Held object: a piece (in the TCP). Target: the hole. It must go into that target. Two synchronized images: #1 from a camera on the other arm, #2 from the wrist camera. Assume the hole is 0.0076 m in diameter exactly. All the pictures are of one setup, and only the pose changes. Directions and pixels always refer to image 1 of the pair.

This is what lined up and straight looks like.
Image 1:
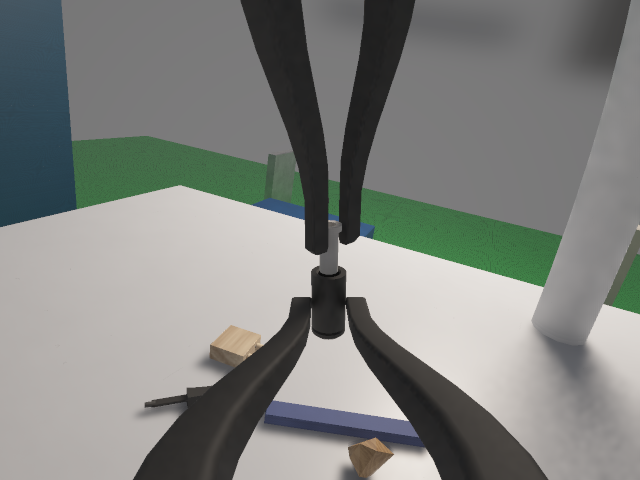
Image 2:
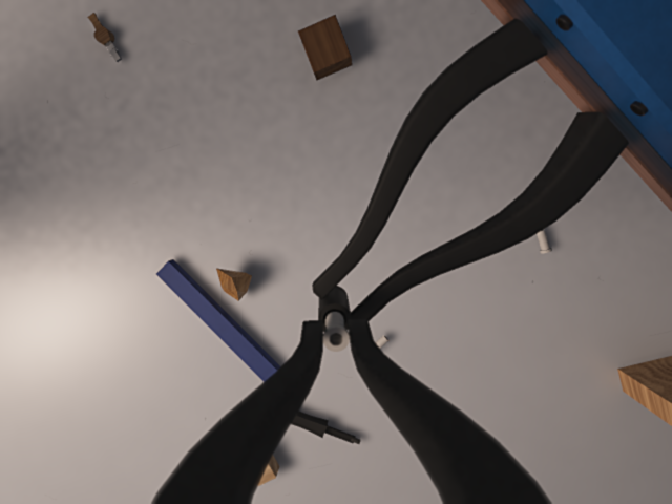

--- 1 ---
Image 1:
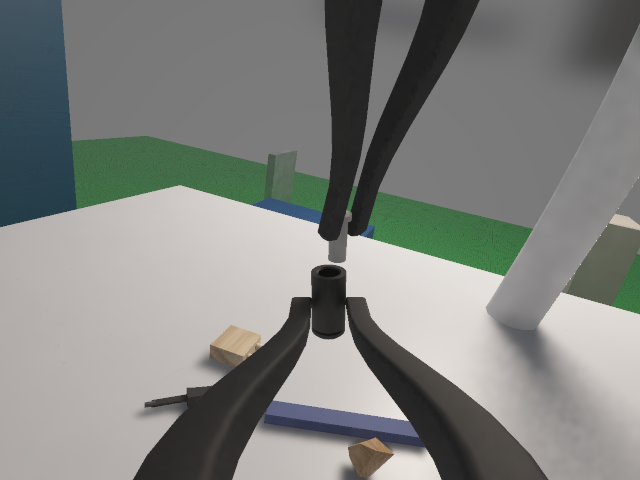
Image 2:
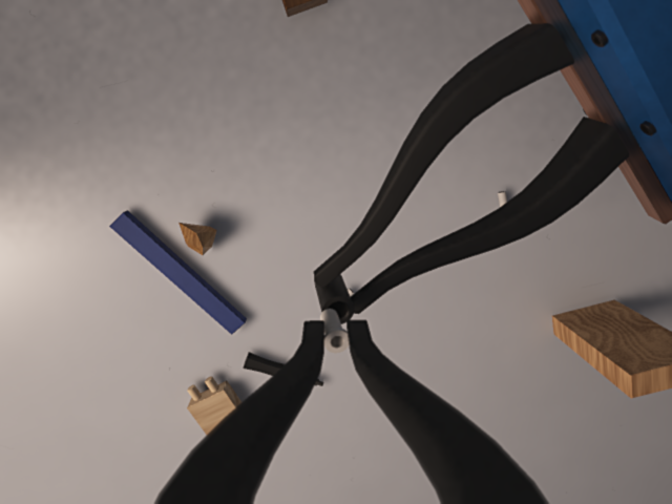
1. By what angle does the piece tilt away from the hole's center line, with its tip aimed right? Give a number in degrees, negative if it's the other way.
-2
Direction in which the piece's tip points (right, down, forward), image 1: [-0.03, 0.92, 0.39]

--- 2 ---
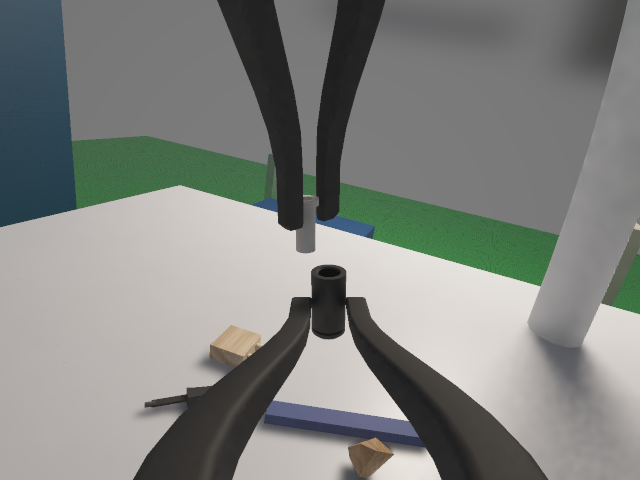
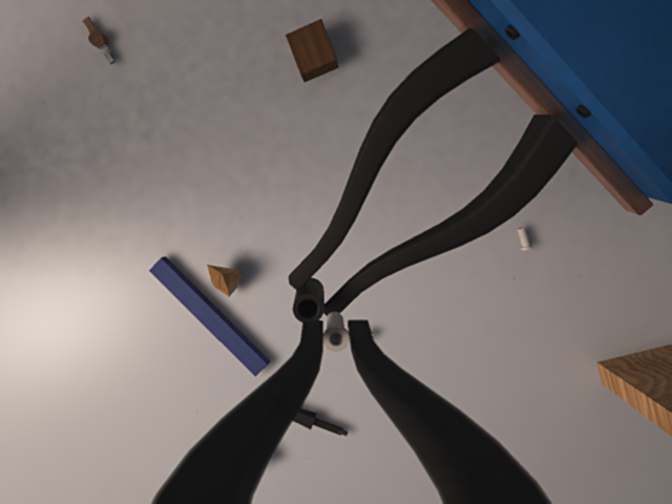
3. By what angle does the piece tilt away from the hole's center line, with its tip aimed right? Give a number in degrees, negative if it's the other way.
0
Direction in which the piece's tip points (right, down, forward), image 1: [0.00, 0.93, 0.36]
